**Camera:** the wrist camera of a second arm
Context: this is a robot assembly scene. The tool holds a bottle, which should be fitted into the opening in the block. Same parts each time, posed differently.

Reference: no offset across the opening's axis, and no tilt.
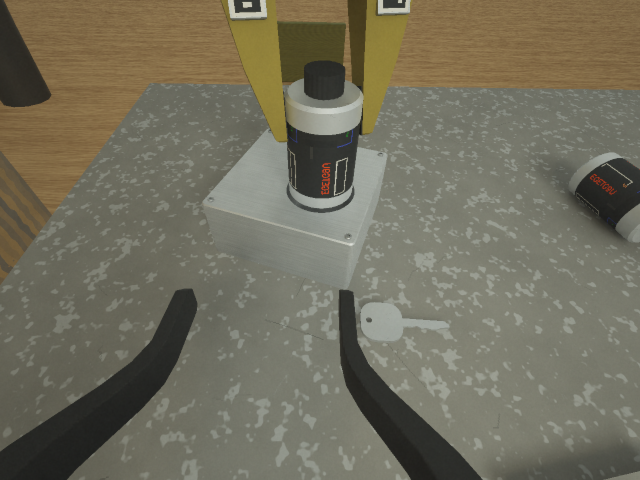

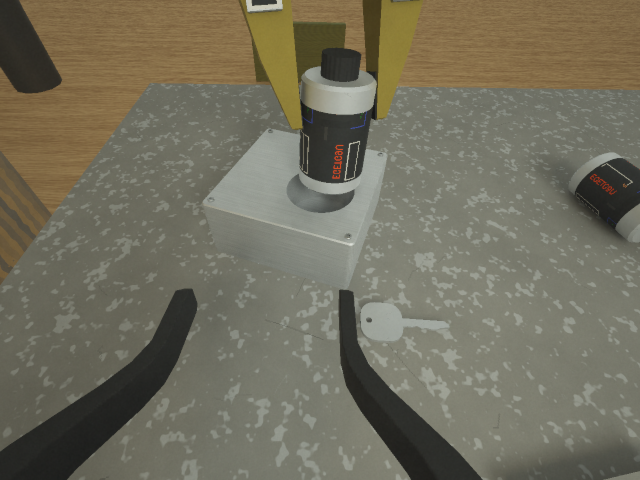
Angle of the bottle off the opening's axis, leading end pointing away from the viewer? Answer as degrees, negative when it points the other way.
-5.9

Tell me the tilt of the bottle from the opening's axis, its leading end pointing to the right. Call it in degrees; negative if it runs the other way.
-1.9

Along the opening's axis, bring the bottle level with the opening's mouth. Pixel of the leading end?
(329, 181)
